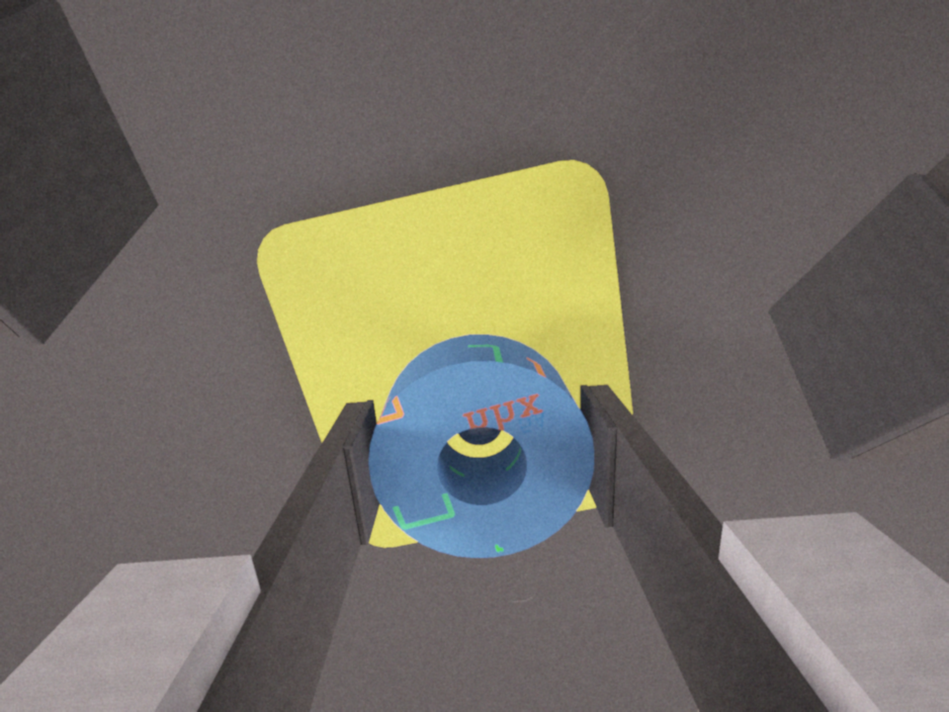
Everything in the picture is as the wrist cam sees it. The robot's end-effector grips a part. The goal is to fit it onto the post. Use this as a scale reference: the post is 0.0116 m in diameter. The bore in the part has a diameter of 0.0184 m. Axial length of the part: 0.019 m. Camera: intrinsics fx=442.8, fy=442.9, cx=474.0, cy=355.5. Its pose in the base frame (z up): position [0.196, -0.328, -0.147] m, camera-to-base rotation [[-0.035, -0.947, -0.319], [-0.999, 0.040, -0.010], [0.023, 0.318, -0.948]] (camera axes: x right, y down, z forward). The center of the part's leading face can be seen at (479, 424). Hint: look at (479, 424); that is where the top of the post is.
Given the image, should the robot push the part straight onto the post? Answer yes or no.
Yes. It's lined up and straight, so guide it straight on.
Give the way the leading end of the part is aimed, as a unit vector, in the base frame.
[0.00, 0.00, -1.00]
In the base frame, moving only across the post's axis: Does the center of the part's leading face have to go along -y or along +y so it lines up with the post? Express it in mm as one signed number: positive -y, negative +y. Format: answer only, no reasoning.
0.0
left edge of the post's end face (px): (455, 426)
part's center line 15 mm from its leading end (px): (481, 456)
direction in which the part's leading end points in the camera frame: [-0.02, -0.32, 0.95]
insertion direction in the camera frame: [-0.02, -0.32, 0.95]
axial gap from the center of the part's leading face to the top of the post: 0.1 mm
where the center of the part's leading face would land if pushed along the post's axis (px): (479, 423)
